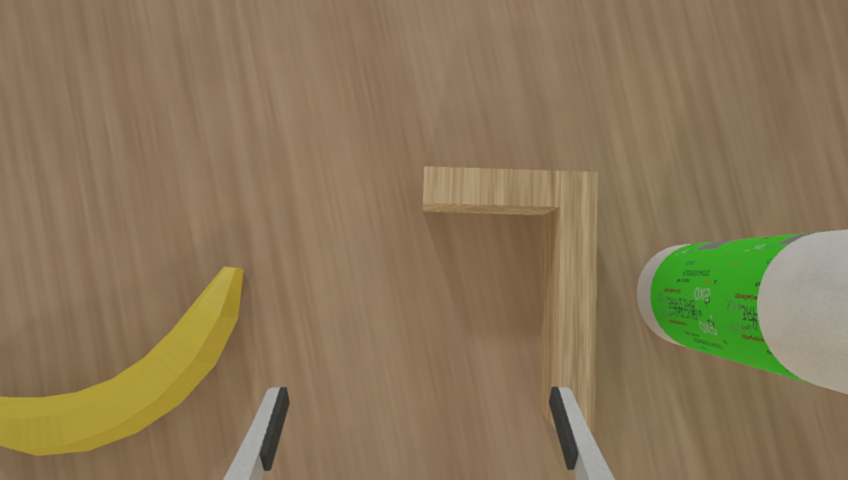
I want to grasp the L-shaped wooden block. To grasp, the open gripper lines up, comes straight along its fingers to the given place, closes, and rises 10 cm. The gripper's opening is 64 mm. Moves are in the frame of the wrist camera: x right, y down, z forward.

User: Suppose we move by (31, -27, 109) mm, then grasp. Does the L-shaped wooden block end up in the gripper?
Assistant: No

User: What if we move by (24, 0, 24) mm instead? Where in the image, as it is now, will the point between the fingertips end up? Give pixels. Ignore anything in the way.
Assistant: (500, 368)

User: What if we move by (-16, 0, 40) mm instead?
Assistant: (371, 355)

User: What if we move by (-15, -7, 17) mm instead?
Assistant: (367, 348)

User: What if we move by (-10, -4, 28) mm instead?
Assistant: (385, 353)
